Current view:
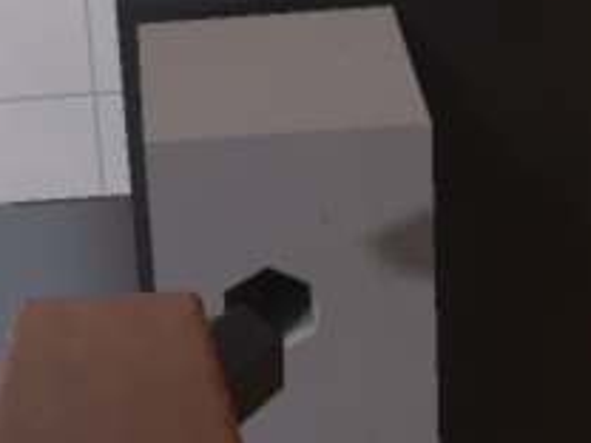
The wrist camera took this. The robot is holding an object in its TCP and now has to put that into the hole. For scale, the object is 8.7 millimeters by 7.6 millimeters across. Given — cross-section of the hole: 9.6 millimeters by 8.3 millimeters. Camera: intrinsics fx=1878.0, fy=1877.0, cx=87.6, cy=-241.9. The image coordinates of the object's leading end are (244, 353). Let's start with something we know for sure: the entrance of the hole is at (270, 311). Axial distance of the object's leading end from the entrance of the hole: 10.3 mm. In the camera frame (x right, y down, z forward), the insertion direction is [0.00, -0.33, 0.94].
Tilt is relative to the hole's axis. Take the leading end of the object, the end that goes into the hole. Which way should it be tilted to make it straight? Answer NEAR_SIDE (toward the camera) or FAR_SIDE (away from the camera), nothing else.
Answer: NEAR_SIDE

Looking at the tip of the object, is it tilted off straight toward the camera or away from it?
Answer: Away

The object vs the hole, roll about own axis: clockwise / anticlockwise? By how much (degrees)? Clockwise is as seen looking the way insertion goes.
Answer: Clockwise, 1.5°

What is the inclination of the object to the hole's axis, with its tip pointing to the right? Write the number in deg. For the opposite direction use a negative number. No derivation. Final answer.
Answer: 22.7

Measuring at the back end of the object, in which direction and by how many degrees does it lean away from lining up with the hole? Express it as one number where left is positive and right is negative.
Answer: +22.7°

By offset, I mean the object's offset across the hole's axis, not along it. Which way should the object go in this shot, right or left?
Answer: It should go right.

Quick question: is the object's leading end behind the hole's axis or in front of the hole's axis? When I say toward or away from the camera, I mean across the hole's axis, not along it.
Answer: In front
